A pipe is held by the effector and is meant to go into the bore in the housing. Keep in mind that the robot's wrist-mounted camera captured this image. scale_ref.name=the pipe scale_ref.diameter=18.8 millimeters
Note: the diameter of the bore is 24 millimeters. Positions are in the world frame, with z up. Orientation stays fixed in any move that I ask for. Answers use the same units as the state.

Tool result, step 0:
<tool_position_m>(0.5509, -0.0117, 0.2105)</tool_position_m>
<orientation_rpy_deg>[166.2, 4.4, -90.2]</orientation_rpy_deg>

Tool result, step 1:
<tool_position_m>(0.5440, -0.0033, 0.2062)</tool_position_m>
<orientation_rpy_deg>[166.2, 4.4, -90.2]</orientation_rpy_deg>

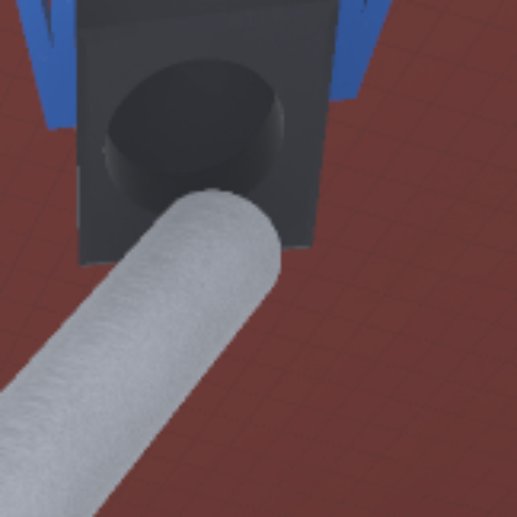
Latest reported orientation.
[166.2, 4.4, -90.2]
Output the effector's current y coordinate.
-0.0033 m
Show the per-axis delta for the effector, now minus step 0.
(-0.0069, 0.0084, -0.0043)
